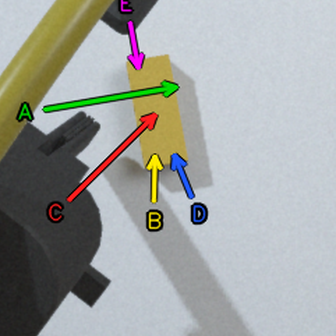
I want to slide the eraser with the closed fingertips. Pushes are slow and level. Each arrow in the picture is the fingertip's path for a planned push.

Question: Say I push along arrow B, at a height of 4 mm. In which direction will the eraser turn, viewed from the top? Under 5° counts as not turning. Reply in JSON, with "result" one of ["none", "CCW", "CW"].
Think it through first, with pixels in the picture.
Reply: The push goes from [154, 200] to [155, 156].
In the picture, it goes mostly up.
The center of mass is at [156, 111].
The push's line passes through the center of mass.
Pushing up, through the center of mass, slides it with almost no turn.
Answer: {"result": "none"}
